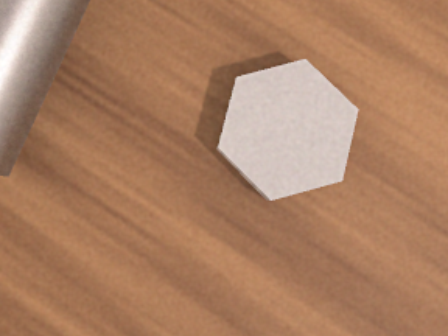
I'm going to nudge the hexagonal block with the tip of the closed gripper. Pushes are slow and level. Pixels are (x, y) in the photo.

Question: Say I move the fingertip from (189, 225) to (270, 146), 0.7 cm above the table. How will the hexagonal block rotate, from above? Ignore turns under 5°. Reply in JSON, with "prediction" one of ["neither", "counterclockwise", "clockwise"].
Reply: {"prediction": "neither"}
